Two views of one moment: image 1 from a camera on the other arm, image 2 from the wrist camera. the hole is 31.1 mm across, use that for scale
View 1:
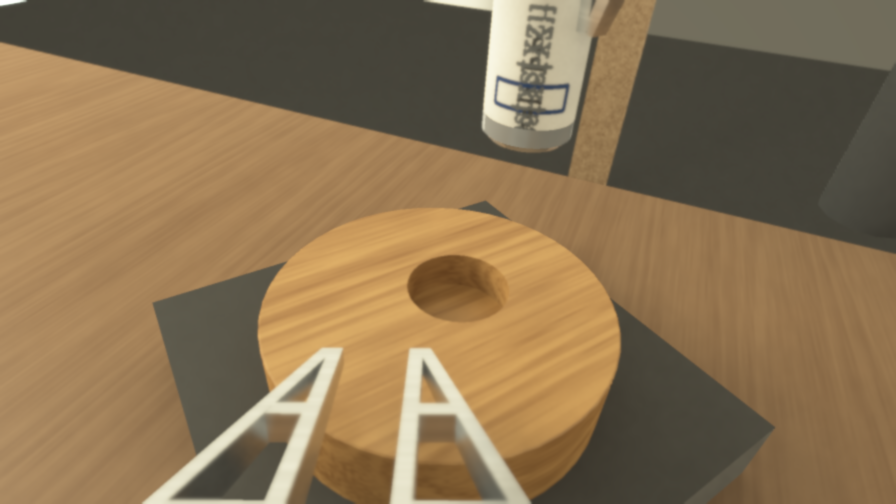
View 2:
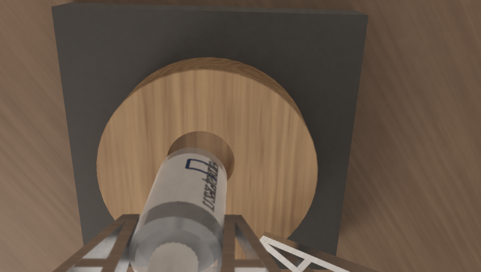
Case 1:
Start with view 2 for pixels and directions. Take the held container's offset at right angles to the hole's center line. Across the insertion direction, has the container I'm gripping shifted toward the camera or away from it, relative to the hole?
It has shifted toward the camera.

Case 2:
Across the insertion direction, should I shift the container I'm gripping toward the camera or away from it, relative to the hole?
I should shift it away from the camera.

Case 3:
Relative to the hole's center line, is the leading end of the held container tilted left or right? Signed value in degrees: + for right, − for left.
0.2

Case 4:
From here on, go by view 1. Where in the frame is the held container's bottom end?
[525, 136]

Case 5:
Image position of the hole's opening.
[458, 286]

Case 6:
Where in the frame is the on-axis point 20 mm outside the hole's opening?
[462, 232]

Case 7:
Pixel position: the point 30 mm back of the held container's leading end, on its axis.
[543, 14]

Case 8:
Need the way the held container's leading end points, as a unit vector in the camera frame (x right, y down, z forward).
[-0.05, 0.80, 0.60]

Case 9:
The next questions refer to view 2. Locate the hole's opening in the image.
[200, 162]

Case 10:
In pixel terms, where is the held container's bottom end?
[193, 176]

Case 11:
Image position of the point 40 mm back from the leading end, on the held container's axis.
[177, 249]

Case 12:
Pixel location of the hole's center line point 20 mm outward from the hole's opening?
[196, 183]

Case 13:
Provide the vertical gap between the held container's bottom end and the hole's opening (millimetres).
45.9 mm

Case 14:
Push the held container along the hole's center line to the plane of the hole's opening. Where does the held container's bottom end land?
[203, 128]

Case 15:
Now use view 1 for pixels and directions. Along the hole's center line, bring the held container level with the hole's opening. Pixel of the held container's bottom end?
[504, 271]
